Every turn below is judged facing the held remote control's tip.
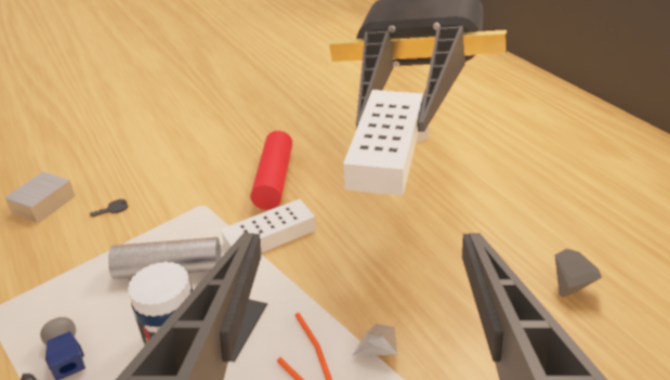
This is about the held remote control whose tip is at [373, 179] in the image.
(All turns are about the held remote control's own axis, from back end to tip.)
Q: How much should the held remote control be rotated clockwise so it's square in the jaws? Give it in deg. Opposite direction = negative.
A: -7
